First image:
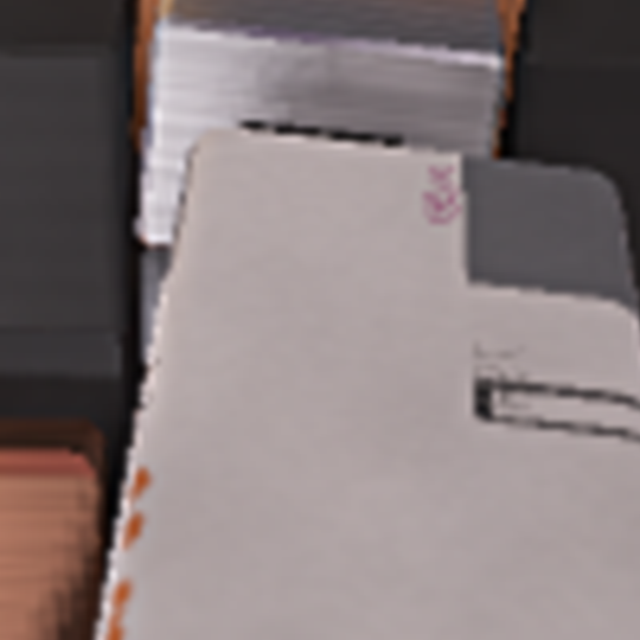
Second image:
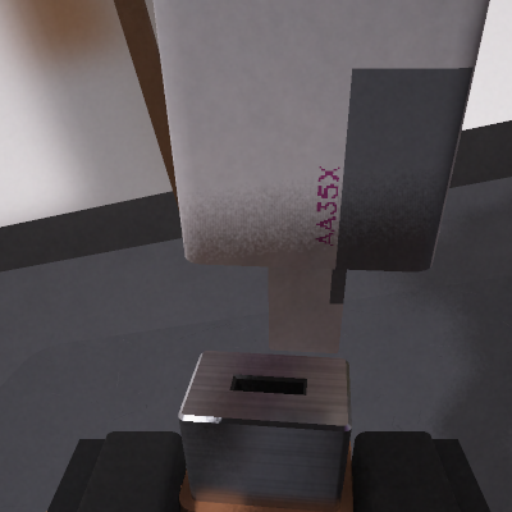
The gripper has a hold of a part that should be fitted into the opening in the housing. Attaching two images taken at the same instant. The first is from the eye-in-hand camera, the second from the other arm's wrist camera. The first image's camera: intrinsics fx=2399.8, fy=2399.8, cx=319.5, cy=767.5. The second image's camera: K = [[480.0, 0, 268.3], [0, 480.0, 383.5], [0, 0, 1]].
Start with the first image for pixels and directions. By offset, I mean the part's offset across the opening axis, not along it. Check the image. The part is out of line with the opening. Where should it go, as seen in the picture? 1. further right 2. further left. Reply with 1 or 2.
2
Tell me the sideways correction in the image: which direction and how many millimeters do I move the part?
Left, 3 mm
